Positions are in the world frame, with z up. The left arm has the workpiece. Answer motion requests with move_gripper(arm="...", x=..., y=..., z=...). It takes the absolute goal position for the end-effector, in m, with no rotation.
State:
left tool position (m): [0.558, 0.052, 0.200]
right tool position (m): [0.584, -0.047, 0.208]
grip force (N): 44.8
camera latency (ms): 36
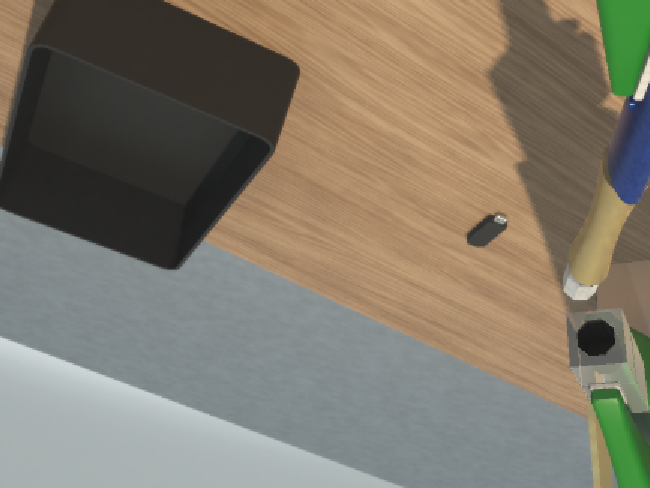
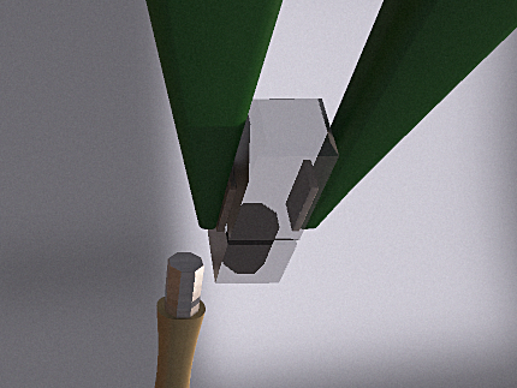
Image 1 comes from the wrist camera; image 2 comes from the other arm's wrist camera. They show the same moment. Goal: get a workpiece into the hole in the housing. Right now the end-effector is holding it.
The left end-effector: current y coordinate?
0.052
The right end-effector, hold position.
move_gripper(arm="right", x=0.584, y=-0.047, z=0.208)
